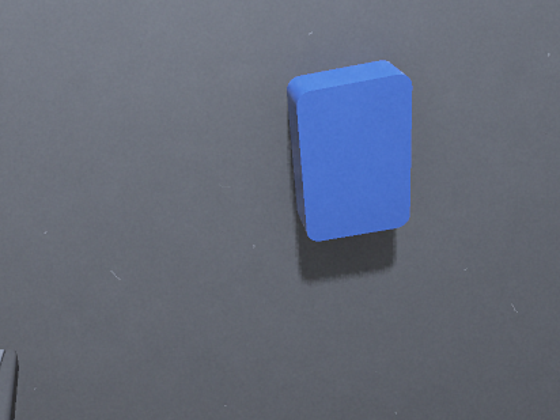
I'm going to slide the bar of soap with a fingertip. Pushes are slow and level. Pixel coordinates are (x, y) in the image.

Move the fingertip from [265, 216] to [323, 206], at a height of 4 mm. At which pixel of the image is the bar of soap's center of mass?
[349, 154]

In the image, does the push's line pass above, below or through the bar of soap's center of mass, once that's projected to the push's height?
Below it

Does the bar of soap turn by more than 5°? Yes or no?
Yes
